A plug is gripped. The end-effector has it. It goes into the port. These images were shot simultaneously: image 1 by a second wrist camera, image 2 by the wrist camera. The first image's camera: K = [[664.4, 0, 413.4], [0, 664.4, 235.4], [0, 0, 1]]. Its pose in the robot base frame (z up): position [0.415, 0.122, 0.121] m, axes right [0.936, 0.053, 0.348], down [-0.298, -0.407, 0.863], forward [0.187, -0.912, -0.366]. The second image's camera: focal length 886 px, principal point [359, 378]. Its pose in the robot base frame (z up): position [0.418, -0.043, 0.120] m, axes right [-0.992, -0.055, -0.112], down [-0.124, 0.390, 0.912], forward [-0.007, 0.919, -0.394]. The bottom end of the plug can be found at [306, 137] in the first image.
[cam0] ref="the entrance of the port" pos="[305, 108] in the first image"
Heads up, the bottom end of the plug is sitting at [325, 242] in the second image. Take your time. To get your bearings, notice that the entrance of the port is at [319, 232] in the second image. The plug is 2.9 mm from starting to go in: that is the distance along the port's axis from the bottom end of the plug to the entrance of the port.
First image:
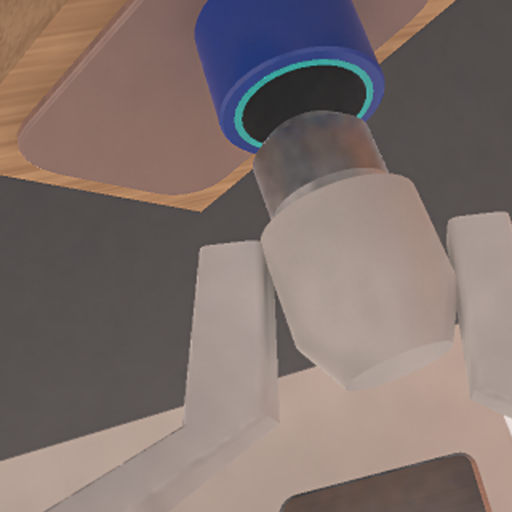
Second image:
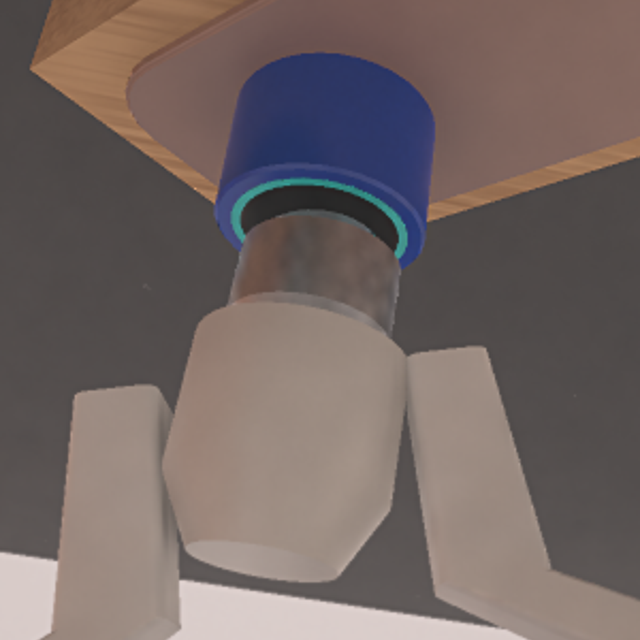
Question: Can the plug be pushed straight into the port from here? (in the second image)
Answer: Not yet. Tilt the plug's rear end 2 deg right, pivoting on its tip. Move the plug 0.8 mm left and 2.7 mm away from the camera. Then slide it straight in.
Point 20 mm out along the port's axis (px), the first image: [350, 230]
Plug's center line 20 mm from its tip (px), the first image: [356, 258]
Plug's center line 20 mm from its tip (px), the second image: [292, 410]
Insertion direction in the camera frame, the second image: [0.11, -0.91, 0.39]
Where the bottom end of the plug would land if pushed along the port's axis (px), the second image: [328, 220]
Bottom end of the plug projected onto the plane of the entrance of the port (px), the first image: [300, 121]
